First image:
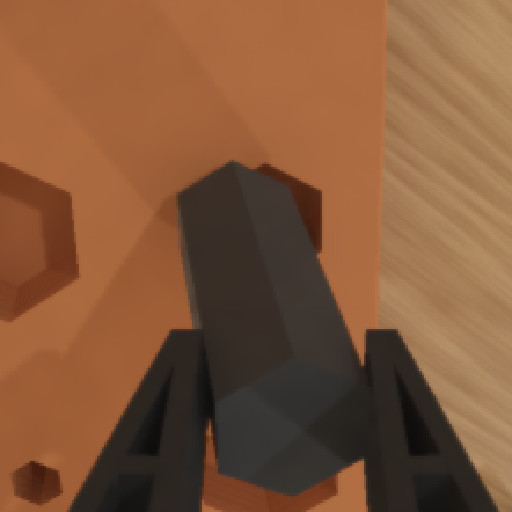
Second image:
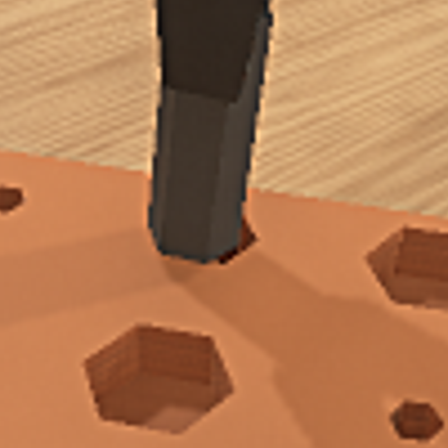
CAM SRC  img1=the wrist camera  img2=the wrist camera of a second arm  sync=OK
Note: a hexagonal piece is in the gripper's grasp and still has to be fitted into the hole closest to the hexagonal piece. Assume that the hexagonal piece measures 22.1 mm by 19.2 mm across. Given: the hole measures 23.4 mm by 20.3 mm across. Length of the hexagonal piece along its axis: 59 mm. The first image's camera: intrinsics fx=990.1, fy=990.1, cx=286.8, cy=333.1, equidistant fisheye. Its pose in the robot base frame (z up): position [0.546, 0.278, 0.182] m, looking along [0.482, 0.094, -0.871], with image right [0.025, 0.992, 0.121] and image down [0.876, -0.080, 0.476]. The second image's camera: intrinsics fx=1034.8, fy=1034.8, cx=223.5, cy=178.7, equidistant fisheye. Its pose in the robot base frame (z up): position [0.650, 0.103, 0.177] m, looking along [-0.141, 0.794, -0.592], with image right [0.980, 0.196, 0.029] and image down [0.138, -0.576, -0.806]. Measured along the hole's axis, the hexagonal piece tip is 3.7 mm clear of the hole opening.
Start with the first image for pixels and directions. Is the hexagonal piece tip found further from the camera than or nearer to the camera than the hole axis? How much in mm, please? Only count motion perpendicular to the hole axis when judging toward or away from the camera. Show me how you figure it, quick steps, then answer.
The first image: tip at (233, 218), hole at (266, 224)
The second image: tip at (192, 234), hole at (210, 233)
Let g be the gap along the axis, d the offset away from the first image's camera, and s the offset to the right in the first image
s ≈ -5.3 mm
In the first image it looks -2.5 mm out along the axis: 0.39 g + 0.92 d + 0.04 s = -2.5
In the second image it looks -0.5 mm out along the axis: 0.77 g - 0.01 d + 0.63 s = -0.5
Solving: g = 3.6 mm, d = -4.0 mm
=> 4.0 mm nearer
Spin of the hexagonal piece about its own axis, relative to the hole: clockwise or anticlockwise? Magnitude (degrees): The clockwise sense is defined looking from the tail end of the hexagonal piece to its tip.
0 degrees
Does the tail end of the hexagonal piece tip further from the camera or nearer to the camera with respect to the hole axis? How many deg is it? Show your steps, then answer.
Tip at (233, 218)
50 mm back along its center line: (281, 386)
If it were straight, that would be at (262, 363)
The difference has a component of 27.9 px further from the camera
At about 6.57 px/mm, that's 27.9 / 6.57 = 4.2 mm
Its tail end leans asin(4.2 / 50) = 5° that way, so its tip points nearer to the camera
=> 5 degrees further
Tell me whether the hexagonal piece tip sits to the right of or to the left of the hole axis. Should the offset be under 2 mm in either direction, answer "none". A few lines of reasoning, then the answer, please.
Tip at (233, 218), hole at (266, 224)
Gap along the axis ≈ 3.7 mm
Pushed straight in, it lands at (232, 211)
Its miss has a component of 30.0 px to the left
Scale that way ≈ 5.63 px/mm
Offset = 30.0 / 5.63 = 5.3 mm
=> Left
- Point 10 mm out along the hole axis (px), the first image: (272, 246)
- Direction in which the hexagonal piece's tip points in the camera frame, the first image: [-0.17, -0.54, 0.83]
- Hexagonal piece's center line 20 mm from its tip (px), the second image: (201, 164)
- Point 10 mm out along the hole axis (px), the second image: (211, 200)
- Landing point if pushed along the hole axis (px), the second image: (192, 246)
